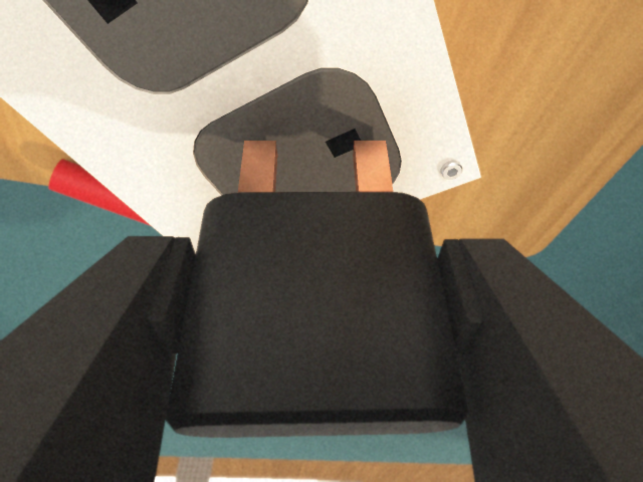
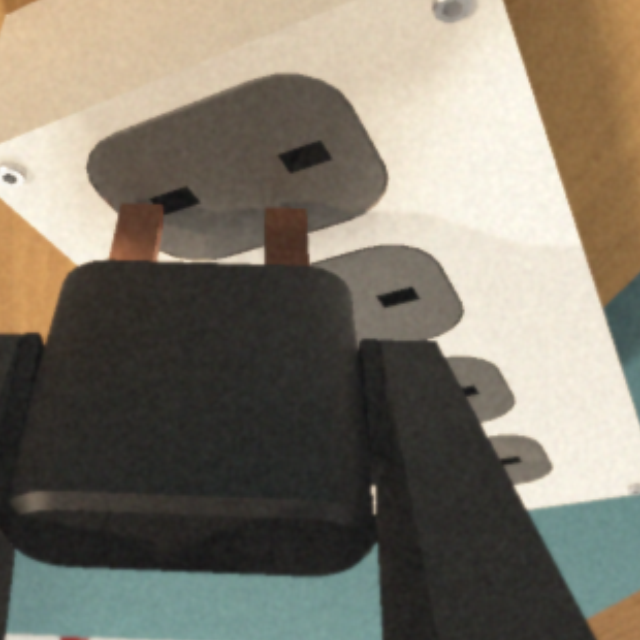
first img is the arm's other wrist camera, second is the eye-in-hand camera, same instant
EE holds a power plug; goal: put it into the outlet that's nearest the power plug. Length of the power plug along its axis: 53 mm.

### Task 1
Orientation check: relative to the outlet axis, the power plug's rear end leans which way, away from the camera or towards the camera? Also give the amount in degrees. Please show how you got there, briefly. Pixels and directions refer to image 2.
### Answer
If it were straight, the power plug would be seen about 51° from end-on
It's seen about 41° from end-on
Its rear end leans 51 - 41 = 10° towards the camera, so its tip points away from the camera
Answer: Towards, 10°
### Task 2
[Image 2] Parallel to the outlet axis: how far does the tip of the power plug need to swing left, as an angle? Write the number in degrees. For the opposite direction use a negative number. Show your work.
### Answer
Tip at (213, 213)
50 mm back along its center line: (188, 518)
If it were straight, that would be at (199, 552)
The difference has a component of 10.4 px left
At about 9.07 px/mm, that's 10.4 / 9.07 = 1.1 mm
Its rear end leans asin(1.1 / 50) = 1° that way, so its tip points right
Answer: 1
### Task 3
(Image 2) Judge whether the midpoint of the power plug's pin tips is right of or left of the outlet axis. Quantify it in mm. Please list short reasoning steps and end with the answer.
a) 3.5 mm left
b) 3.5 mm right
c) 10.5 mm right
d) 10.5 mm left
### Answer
Tip at (213, 213), outlet at (237, 179)
Gap along the axis ≈ 2.0 mm
Pushed straight in, it lands at (214, 203)
Its miss has a component of 22.9 px left
Scale that way ≈ 6.53 px/mm
Offset = 22.9 / 6.53 = 3.5 mm
Answer: a
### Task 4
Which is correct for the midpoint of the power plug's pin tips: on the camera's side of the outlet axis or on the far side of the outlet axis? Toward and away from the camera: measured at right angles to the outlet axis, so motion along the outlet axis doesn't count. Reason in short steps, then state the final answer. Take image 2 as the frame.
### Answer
Image 2: tip at (213, 213), outlet at (237, 179)
Image 1: tip at (315, 146), outlet at (298, 163)
Let g be the gap along the axis, d the offset away from image 2's camera, and s the offset to the right in image 2
s ≈ -3.5 mm
In image 2 it looks 5.3 mm out along the axis: 0.75 g + 0.67 d + 0.01 s = 5.3
In image 1 it looks -3.7 mm out along the axis: 0.58 g - 0.81 d + 0.05 s = -3.7
Solving: g = 2.0 mm, d = 5.8 mm
Answer: Far side
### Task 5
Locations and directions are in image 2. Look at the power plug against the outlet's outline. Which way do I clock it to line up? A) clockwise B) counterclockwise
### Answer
B
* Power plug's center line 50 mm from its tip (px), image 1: (318, 406)
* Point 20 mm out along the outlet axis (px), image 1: (294, 227)
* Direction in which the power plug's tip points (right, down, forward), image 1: [-0.02, -0.84, 0.54]
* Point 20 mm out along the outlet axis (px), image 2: (235, 291)
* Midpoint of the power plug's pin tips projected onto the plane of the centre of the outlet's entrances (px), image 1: (315, 140)
